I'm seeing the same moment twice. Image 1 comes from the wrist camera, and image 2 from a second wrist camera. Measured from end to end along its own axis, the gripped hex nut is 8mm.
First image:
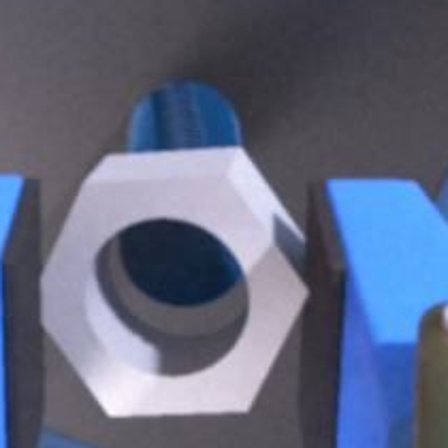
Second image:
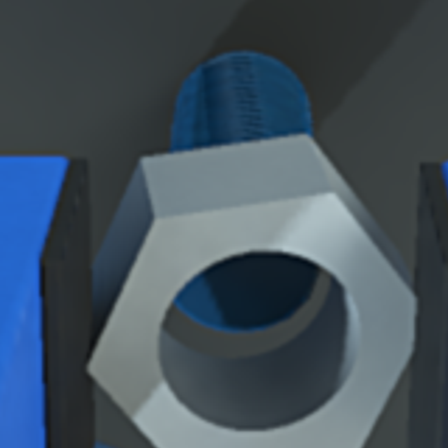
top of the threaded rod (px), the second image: [238, 258]
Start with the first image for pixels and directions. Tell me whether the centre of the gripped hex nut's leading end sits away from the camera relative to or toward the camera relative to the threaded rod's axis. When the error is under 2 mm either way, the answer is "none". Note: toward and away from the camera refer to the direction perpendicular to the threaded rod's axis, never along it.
none
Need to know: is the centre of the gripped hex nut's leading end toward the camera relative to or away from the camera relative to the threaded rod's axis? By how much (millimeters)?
0 mm
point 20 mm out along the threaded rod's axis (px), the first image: [185, 363]
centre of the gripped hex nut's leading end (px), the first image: [185, 262]
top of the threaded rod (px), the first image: [184, 247]
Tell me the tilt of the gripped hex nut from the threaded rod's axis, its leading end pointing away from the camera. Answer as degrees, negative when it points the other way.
+5
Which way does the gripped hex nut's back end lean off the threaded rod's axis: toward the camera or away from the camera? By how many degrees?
toward, 5°
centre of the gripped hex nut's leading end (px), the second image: [238, 273]
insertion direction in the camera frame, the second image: [0.02, -0.38, 0.93]
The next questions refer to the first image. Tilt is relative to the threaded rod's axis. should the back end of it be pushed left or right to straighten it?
right
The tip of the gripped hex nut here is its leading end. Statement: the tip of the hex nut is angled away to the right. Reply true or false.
true
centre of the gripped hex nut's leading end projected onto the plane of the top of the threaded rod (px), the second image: [238, 256]
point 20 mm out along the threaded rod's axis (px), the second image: [234, 404]
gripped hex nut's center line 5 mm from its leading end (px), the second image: [250, 313]
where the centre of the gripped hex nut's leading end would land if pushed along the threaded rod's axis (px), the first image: [184, 248]
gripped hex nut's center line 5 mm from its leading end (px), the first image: [174, 283]
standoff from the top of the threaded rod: 3 mm
